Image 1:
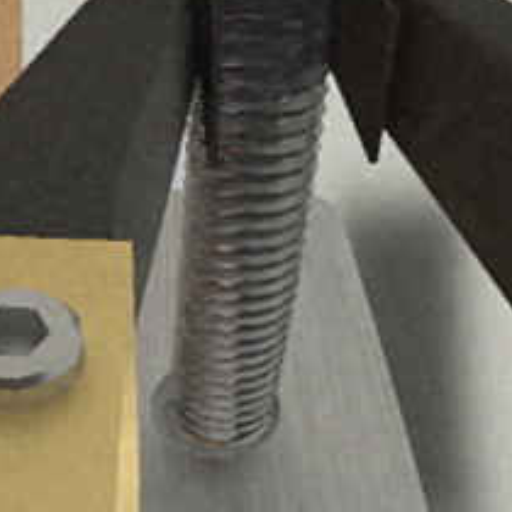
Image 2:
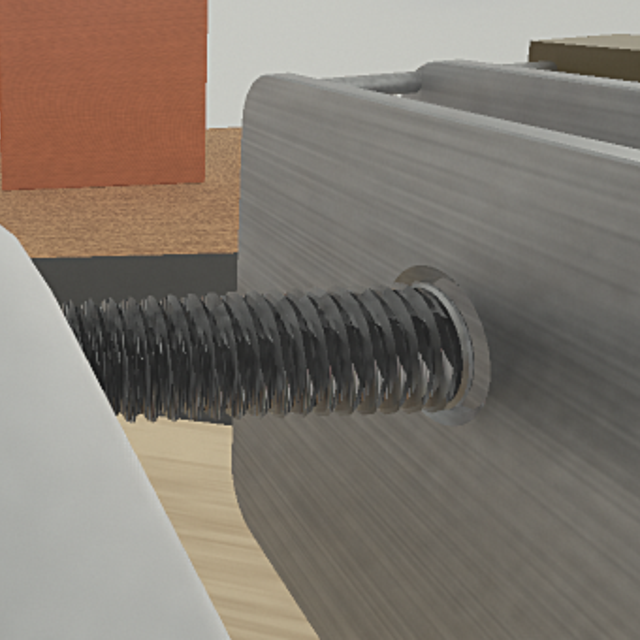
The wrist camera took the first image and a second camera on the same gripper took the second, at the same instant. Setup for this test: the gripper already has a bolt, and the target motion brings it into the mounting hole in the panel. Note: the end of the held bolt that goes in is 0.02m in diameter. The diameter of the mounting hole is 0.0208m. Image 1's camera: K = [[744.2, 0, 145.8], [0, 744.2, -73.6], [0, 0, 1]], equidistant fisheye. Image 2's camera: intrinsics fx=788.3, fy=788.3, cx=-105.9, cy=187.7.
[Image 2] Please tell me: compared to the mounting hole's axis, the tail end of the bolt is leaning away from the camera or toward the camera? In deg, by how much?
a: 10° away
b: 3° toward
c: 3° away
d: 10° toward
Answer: c
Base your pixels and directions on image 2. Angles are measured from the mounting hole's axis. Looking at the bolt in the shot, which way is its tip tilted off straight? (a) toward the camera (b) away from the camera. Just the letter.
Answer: a
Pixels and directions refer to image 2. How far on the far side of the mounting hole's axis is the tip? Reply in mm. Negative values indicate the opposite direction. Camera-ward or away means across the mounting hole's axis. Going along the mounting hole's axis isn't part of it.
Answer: -1.9
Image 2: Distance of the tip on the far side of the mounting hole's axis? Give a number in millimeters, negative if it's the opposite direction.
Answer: -1.9
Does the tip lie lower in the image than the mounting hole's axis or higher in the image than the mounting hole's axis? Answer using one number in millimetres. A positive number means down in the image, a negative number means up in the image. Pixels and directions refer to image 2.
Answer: 0.2
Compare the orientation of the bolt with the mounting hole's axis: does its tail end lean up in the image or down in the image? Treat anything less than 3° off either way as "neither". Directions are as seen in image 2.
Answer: neither
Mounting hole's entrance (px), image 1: [215, 406]
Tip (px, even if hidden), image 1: [220, 411]
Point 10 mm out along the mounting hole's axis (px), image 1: [220, 375]
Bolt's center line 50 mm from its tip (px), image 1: [246, 204]
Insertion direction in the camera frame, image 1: [-0.03, 0.96, 0.29]
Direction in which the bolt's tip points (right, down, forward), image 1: [-0.03, 0.97, 0.23]
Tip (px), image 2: [436, 345]
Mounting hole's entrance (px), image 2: [432, 344]
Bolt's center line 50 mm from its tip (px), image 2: [107, 360]
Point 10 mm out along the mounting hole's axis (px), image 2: [368, 348]
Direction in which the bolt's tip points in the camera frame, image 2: [0.99, -0.06, -0.08]
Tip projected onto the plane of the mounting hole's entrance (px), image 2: [440, 345]
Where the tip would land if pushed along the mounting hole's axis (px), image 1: [219, 413]
